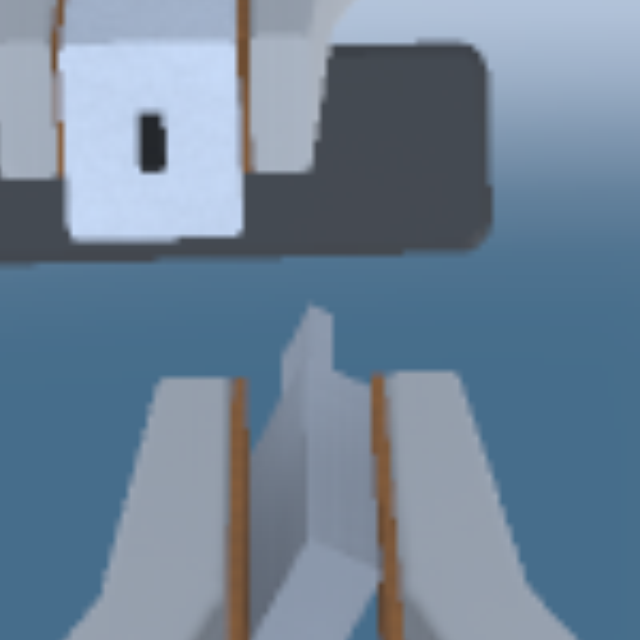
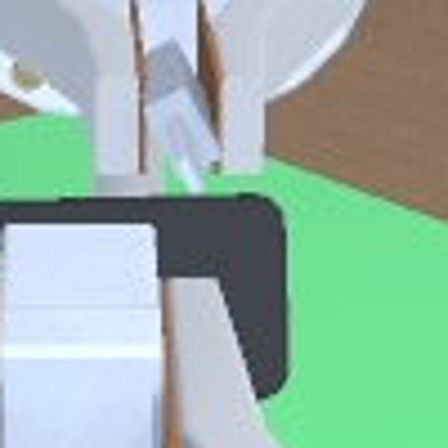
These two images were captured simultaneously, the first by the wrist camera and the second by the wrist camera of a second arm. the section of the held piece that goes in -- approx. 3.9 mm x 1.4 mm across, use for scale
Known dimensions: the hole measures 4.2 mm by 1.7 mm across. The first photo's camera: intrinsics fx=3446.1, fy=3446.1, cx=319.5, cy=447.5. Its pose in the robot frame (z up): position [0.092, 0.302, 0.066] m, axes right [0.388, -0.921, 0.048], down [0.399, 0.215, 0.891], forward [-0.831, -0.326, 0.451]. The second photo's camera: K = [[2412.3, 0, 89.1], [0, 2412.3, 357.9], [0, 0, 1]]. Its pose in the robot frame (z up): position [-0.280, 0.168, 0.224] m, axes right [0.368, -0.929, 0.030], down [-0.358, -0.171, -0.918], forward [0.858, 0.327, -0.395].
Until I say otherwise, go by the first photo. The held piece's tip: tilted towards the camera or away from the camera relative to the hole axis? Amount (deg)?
Away, 4°

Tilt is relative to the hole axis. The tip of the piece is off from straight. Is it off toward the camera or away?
away

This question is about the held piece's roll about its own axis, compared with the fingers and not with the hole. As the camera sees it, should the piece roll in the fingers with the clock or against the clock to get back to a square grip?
against the clock

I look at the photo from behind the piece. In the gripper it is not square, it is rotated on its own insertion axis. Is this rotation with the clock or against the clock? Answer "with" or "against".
with

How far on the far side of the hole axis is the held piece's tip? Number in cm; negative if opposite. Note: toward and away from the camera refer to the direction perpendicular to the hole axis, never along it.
-0.03

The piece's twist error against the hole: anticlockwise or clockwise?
The twist error is clockwise.

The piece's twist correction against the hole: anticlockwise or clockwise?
The twist correction is anticlockwise.

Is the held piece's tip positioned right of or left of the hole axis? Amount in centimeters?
Right, 1.01 cm

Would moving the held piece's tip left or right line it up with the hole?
Left

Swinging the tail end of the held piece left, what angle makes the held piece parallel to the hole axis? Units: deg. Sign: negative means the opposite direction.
0
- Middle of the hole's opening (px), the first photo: [151, 142]
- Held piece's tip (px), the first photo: [306, 332]
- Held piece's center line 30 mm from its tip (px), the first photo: [312, 547]
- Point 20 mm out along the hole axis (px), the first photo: [143, 267]
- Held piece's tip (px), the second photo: [189, 176]
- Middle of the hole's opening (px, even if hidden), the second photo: [78, 307]
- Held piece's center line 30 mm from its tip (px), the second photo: [176, 94]
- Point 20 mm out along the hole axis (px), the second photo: [78, 216]
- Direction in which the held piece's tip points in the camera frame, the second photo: [0.01, 0.35, -0.94]
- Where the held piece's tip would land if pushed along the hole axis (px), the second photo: [205, 306]
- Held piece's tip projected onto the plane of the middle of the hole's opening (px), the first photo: [300, 140]
